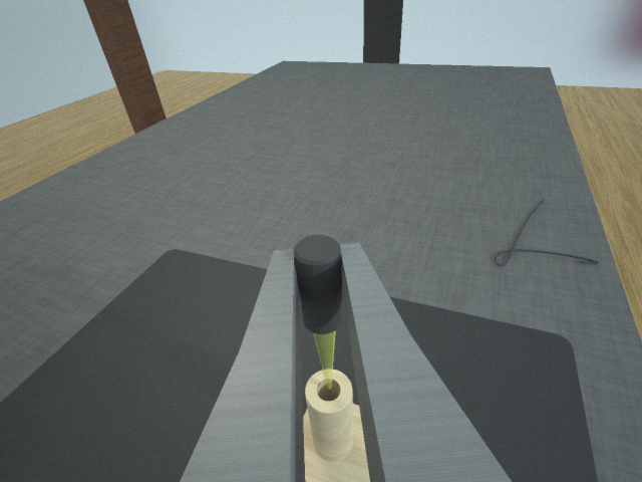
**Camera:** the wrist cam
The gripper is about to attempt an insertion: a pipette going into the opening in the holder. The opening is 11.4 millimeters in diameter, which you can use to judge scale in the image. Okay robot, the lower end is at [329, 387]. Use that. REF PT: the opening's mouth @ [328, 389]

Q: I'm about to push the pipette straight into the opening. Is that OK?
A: Yes. It's lined up and straight, so slide it straight in.
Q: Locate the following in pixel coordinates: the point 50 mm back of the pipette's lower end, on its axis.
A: [323, 317]
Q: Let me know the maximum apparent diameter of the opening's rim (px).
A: 24 px
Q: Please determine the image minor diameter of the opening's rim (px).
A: 22 px
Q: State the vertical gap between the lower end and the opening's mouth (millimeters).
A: 1.9 mm
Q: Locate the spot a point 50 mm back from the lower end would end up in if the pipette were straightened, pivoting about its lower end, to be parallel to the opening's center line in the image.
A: [323, 317]
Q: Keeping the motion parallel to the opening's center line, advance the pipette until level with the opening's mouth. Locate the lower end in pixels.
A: [329, 389]
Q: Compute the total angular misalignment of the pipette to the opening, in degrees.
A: 0°
